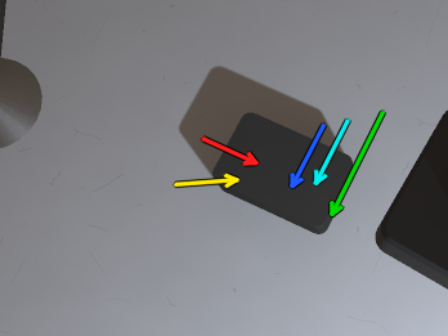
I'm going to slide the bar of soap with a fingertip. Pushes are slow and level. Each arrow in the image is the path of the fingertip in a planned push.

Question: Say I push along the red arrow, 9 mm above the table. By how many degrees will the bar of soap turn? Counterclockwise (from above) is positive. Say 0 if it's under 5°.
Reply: 0
